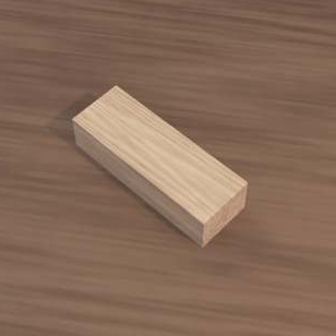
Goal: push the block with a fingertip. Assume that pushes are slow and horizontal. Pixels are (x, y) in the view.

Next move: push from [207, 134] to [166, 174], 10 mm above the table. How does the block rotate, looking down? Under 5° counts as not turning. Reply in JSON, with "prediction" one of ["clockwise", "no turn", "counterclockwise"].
{"prediction": "clockwise"}
